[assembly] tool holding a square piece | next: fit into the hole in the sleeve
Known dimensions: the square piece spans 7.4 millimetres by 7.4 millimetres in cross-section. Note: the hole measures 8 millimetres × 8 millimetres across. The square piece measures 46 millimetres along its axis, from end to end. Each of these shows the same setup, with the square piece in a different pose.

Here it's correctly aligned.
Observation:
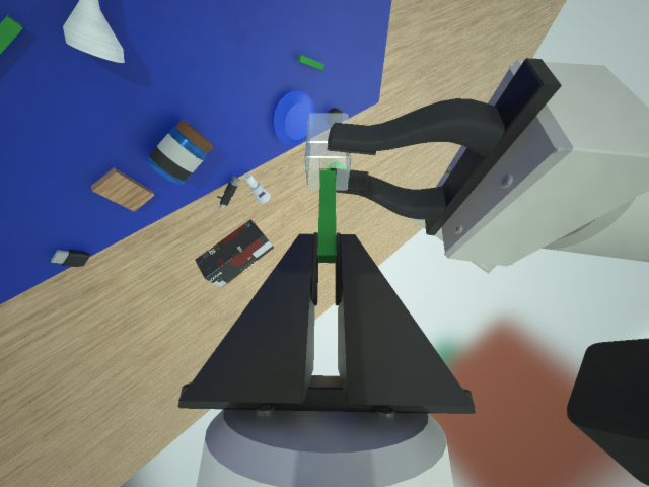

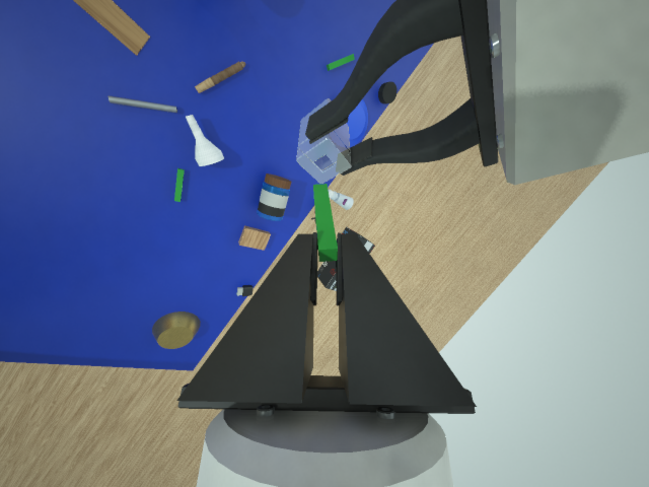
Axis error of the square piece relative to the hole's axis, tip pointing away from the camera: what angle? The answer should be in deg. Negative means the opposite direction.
14

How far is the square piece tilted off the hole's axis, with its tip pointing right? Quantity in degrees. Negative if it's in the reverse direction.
-5

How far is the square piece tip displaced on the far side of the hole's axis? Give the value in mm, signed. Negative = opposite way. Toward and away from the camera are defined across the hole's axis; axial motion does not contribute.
7.8

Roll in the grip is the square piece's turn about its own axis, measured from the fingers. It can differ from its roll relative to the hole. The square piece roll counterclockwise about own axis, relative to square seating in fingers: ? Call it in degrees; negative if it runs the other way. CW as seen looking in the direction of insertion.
1

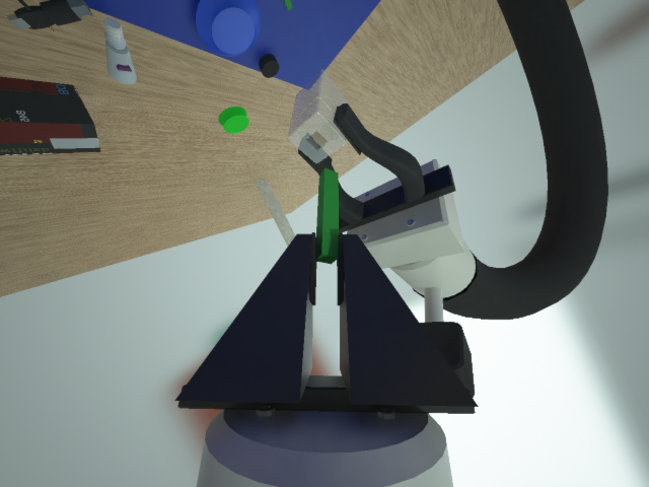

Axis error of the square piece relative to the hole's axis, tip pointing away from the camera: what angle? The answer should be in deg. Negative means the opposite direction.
3

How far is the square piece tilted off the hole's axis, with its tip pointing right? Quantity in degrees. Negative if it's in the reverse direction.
-2

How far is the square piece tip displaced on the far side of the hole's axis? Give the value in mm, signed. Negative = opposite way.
6.2

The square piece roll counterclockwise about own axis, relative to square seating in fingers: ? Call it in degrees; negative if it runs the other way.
-23

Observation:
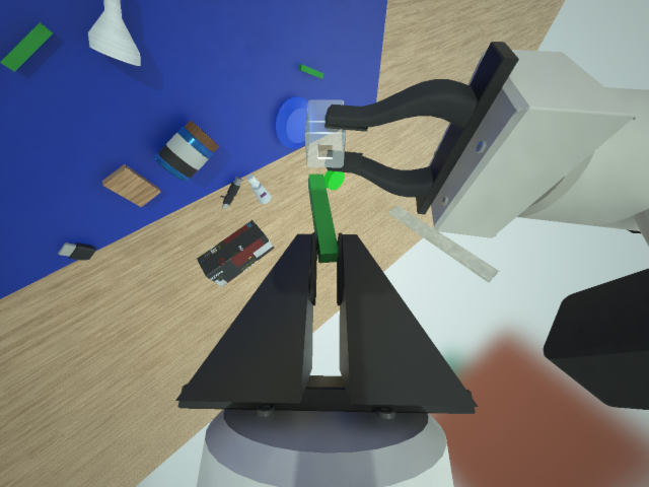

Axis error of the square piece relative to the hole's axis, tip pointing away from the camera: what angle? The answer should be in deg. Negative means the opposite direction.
1

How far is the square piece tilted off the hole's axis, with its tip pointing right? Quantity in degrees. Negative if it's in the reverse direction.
-9

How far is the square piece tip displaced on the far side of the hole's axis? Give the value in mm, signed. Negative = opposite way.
1.3

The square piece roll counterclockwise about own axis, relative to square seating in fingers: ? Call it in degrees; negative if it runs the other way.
-7

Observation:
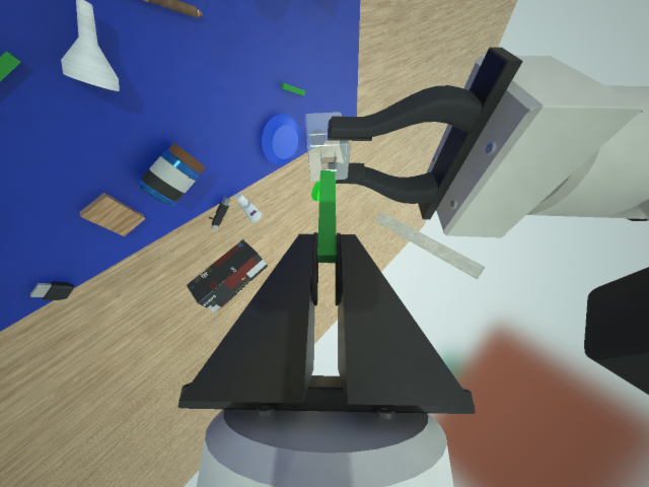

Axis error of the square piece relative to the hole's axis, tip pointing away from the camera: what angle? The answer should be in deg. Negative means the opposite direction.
-5

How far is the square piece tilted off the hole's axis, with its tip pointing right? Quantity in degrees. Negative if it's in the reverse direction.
7

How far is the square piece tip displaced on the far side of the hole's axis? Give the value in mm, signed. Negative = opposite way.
-1.8

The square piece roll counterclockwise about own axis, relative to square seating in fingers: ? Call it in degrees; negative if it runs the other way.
0

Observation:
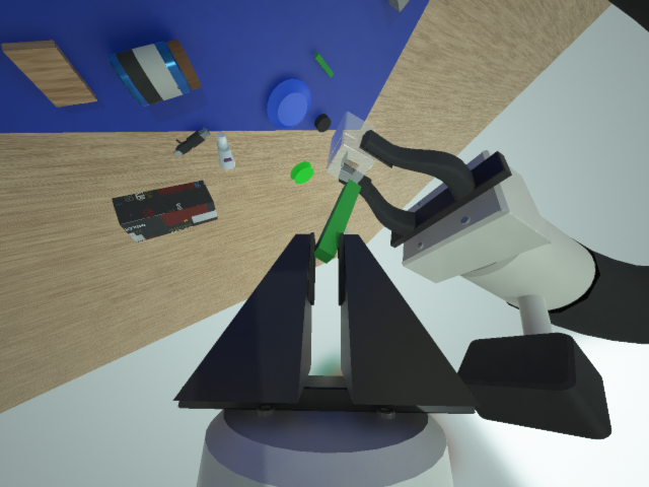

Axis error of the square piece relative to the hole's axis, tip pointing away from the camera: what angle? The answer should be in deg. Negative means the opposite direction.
6

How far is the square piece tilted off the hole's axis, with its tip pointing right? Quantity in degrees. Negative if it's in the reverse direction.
12

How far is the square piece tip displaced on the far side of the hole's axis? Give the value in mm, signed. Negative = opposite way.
-4.3

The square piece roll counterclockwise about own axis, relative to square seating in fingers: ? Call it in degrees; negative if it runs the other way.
-27

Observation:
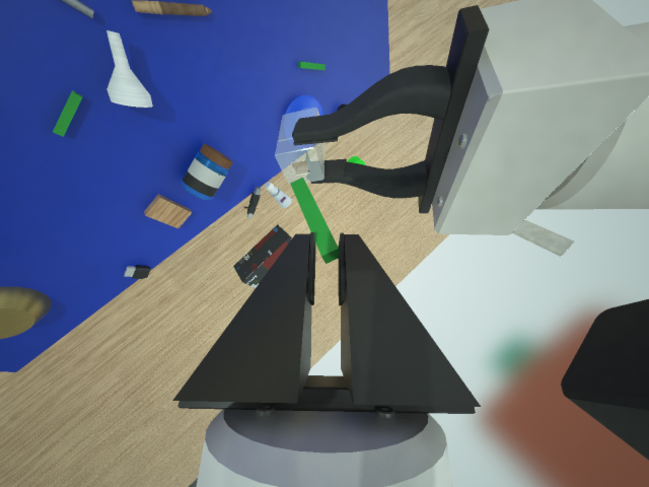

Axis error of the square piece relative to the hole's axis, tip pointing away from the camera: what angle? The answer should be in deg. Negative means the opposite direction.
10

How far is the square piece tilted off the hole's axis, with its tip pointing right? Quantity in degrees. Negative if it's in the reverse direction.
-20

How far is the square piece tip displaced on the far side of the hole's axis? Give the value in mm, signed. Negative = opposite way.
0.0

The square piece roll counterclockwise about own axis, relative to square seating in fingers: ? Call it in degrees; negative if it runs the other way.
15

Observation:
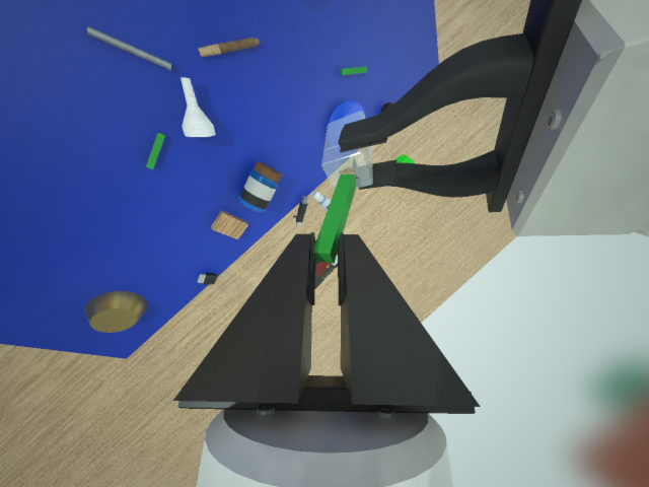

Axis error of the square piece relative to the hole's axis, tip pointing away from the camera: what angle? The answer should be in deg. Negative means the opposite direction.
2

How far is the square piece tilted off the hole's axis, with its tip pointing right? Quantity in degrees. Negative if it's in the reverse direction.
11

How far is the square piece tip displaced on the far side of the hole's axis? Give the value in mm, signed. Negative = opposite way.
-1.8

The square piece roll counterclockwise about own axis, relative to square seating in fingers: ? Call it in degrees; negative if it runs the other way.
15
